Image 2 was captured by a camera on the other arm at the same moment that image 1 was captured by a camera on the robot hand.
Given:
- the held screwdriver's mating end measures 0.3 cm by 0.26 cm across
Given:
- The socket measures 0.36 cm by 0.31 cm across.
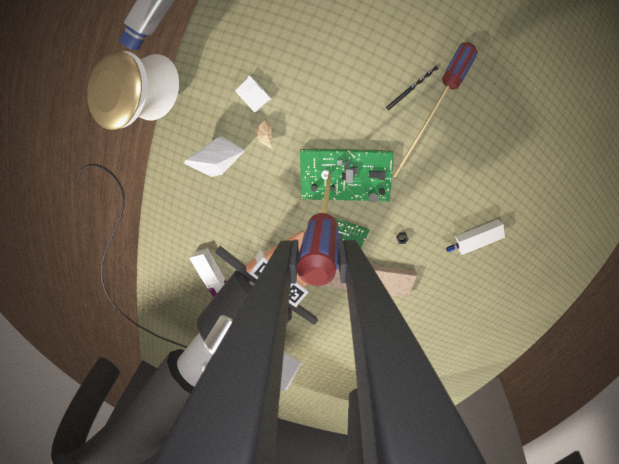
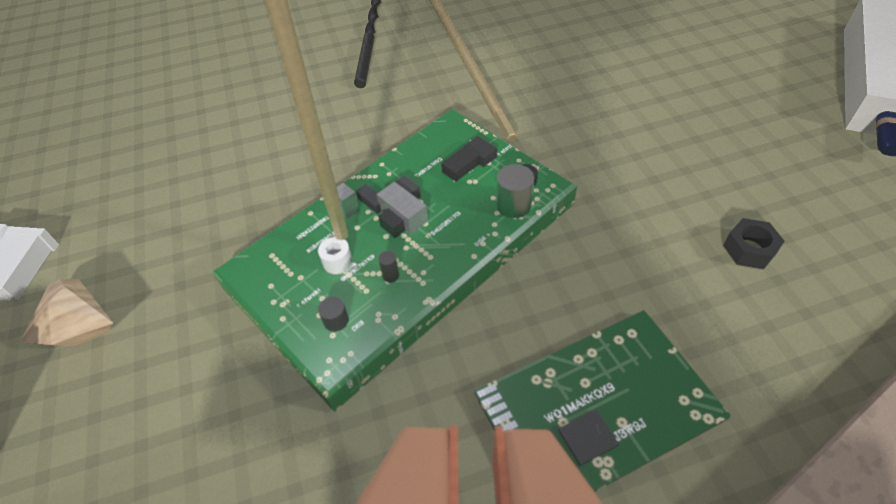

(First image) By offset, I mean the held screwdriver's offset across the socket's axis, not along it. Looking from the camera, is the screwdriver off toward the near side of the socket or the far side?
Near side
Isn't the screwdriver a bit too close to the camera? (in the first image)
Yes
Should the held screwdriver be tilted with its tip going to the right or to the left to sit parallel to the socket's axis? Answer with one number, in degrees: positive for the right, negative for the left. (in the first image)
0
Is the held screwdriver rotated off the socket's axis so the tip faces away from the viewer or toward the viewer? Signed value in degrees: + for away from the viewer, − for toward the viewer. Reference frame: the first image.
-1
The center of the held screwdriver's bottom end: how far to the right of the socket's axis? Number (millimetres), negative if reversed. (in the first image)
+3.0
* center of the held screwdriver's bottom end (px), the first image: (329, 173)
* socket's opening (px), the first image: (325, 175)
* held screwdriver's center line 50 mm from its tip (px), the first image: (326, 197)
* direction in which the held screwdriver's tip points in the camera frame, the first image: [0.09, -0.48, 0.87]
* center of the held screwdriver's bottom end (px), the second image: (341, 235)
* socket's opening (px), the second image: (333, 248)
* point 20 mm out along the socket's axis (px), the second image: (311, 180)
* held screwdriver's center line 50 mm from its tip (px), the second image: (280, 17)
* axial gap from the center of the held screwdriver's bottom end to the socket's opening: 0.2 mm
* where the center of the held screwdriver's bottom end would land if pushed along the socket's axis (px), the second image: (342, 236)
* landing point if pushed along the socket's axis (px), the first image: (329, 173)
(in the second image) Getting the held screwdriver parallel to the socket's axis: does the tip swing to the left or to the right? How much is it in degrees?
right, 1°
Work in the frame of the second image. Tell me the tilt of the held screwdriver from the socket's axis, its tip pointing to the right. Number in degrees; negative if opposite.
-1
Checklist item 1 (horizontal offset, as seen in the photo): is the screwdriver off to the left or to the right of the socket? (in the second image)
Right
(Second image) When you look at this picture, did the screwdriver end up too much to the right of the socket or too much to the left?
right
